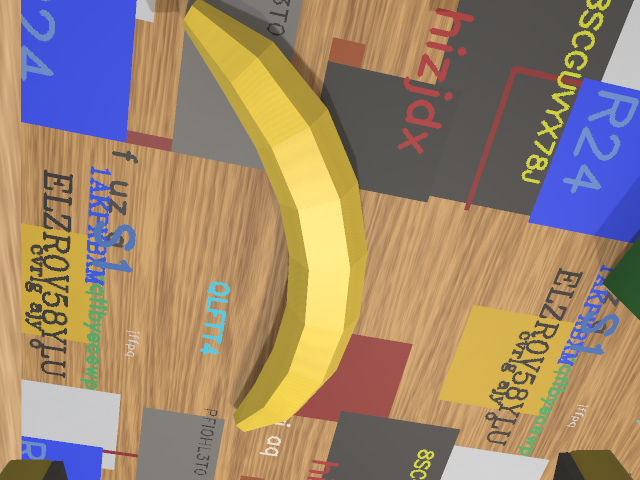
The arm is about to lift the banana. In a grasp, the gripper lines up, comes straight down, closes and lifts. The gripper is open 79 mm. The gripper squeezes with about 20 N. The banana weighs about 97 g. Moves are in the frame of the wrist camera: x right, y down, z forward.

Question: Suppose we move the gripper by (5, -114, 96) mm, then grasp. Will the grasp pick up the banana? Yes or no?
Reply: No

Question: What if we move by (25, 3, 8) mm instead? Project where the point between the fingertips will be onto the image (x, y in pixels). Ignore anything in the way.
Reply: (454, 473)
